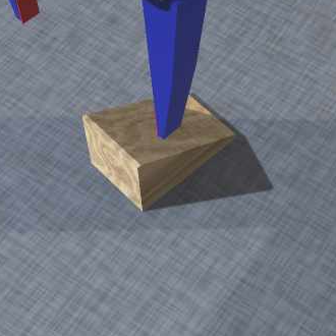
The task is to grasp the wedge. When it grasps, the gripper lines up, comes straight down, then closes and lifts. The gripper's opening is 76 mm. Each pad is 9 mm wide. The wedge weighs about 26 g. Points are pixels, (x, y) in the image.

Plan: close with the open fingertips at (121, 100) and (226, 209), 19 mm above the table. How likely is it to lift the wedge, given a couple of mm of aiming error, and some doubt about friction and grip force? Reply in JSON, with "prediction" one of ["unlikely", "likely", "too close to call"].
{"prediction": "likely"}
